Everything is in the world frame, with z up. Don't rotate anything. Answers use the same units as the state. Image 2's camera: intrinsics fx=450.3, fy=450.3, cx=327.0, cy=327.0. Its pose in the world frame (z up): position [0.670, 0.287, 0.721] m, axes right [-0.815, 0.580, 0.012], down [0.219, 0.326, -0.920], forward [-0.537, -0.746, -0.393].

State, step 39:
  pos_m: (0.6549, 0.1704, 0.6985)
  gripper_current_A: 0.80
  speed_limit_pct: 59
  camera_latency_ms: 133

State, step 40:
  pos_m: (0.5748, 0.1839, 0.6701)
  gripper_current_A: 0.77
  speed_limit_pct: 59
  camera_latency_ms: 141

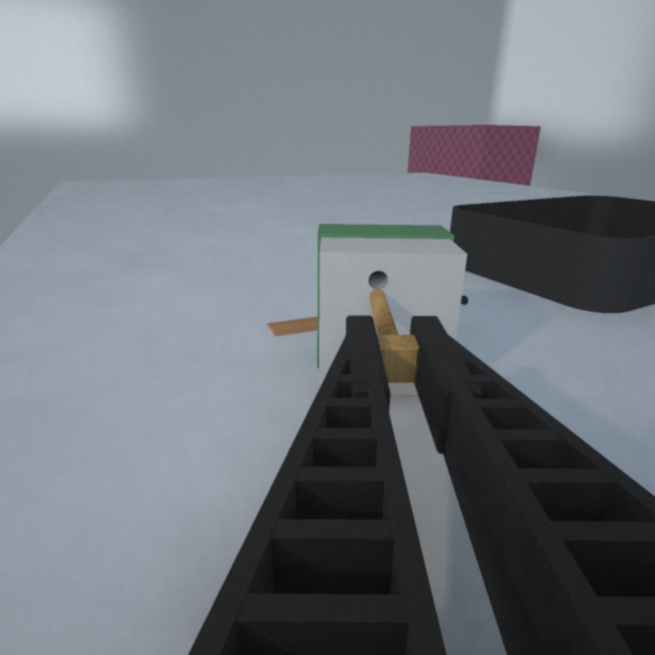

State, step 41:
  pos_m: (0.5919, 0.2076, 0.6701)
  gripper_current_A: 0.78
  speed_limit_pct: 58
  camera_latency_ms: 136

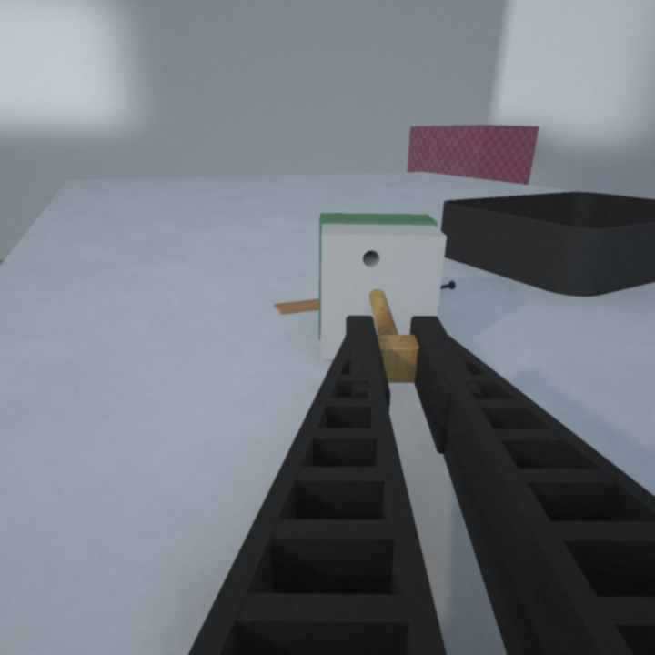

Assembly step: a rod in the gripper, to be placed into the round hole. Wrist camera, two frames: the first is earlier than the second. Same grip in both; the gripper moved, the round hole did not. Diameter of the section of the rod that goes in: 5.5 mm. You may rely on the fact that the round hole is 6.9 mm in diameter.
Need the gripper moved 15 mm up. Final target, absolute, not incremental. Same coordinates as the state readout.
(0.5919, 0.2076, 0.6851)

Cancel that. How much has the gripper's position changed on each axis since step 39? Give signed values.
(-0.0630, 0.0372, -0.0284)
